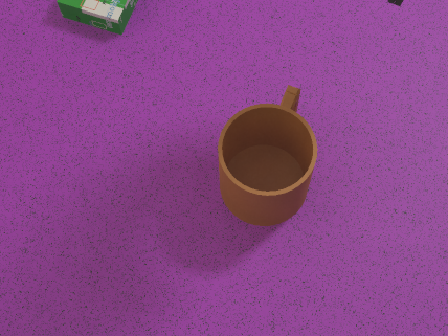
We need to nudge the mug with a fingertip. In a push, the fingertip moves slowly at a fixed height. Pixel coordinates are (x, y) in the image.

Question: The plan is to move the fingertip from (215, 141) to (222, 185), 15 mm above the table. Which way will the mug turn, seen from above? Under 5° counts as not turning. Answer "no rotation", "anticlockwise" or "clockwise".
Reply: anticlockwise
